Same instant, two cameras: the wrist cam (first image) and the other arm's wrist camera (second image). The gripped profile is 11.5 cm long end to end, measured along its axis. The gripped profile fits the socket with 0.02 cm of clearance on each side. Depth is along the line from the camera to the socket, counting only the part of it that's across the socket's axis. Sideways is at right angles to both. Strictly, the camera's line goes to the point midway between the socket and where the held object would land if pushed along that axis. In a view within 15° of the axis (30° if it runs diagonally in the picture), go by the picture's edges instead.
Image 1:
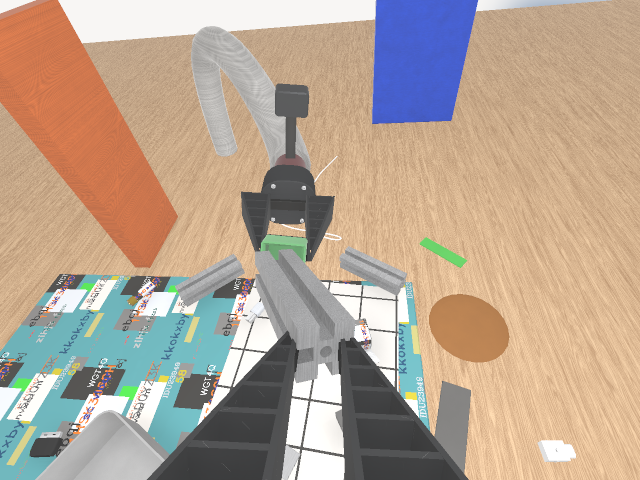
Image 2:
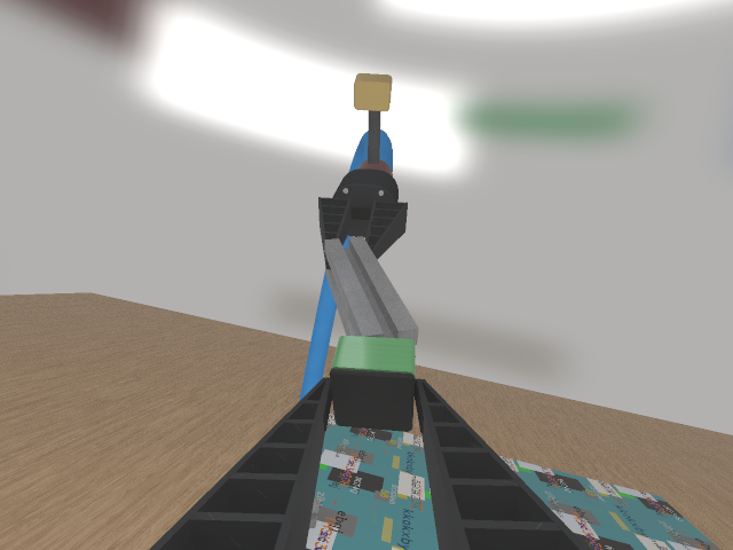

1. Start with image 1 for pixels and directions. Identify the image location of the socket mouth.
(282, 264)

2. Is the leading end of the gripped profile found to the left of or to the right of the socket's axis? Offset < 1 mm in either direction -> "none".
Left

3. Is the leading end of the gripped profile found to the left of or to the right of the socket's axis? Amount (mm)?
Left, 5.3 mm

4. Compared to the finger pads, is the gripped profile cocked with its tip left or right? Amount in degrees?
Left, 22 degrees

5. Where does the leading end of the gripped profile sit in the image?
(273, 267)

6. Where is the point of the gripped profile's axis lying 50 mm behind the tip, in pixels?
(290, 294)

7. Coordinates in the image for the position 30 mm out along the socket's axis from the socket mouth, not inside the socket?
(277, 277)

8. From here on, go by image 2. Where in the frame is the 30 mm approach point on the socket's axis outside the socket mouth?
(381, 327)

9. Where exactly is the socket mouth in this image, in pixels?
(377, 365)

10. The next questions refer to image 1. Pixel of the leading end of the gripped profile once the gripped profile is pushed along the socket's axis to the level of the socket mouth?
(275, 264)

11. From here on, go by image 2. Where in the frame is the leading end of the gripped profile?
(389, 354)

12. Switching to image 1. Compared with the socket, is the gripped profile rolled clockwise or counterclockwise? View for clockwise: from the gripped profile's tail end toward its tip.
Counterclockwise

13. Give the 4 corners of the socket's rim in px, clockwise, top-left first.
(265, 245), (301, 248), (299, 282), (263, 279)

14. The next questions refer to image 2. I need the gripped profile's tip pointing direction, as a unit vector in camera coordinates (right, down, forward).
[0.25, 0.50, -0.83]

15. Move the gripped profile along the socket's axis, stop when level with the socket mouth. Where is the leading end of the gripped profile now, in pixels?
(388, 366)

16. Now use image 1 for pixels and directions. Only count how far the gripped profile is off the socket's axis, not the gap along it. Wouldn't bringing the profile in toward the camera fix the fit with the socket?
Yes

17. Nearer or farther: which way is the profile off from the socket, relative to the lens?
Farther

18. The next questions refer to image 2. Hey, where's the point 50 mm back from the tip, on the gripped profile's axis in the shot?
(365, 302)
